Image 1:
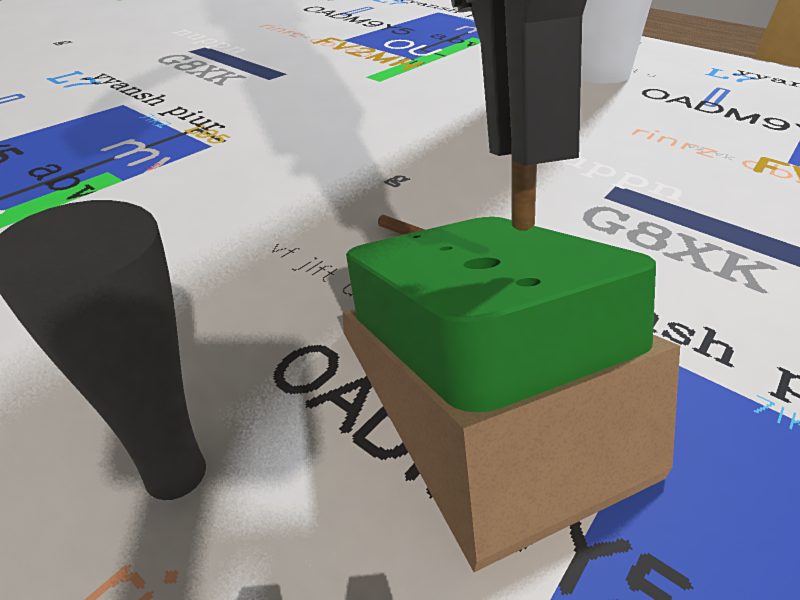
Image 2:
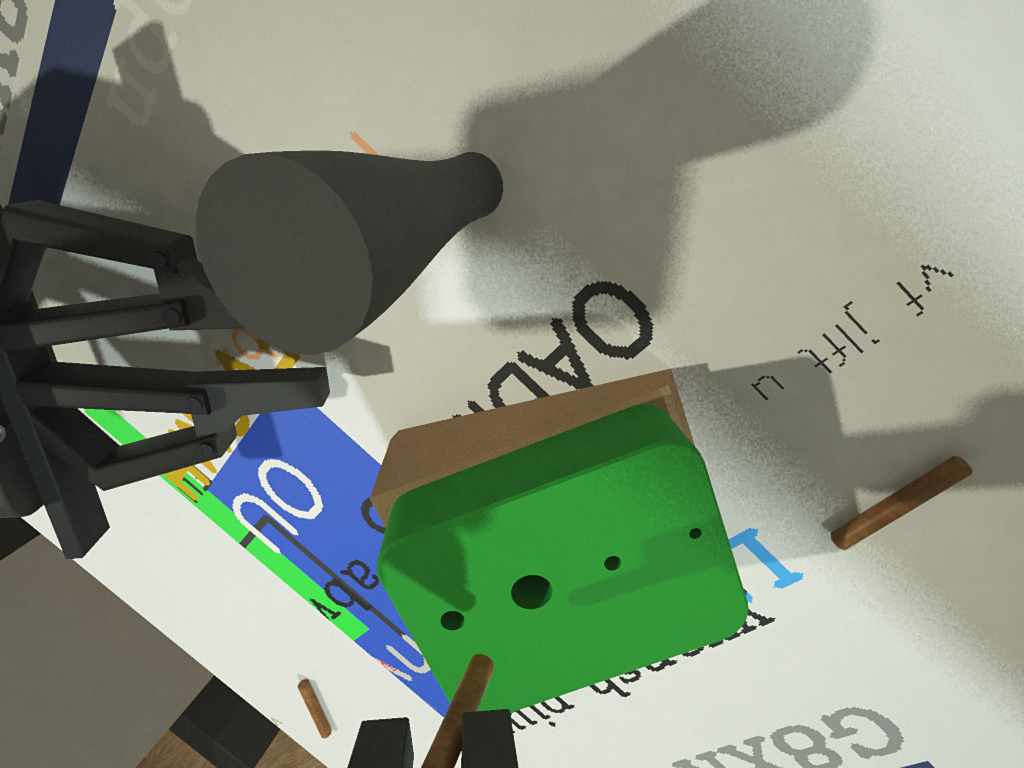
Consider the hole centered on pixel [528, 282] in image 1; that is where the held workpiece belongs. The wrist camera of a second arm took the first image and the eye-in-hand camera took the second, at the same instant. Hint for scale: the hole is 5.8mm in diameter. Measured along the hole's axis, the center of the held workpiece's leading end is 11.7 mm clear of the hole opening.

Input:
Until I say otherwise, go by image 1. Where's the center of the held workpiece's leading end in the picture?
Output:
[523, 226]

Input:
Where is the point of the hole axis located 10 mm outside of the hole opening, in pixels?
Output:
[526, 240]

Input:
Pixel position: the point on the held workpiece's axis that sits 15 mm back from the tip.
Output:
[524, 168]

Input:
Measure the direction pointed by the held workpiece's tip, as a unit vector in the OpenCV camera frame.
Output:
[0.13, 0.76, 0.64]

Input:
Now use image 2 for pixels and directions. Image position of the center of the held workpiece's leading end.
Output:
[483, 661]

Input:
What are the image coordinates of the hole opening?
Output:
[452, 620]

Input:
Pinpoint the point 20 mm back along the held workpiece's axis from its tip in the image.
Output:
[449, 740]

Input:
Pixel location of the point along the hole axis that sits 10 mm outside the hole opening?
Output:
[450, 653]

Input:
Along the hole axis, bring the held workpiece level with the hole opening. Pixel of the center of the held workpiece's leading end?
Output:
[483, 623]

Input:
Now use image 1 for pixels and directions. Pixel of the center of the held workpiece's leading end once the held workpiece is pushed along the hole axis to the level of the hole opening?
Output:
[525, 272]

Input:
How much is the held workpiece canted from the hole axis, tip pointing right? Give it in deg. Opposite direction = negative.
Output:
-3

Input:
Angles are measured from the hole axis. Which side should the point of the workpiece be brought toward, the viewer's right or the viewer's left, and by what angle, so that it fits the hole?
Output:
The viewer's right, 3°

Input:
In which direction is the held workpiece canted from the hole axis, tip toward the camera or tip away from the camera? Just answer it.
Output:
Away

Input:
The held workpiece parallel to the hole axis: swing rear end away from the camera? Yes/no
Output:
Yes

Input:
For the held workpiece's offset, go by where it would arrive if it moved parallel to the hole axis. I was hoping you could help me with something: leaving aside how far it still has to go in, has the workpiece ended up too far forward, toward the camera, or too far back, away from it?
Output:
back

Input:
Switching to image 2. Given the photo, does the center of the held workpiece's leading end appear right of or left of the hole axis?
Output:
Right
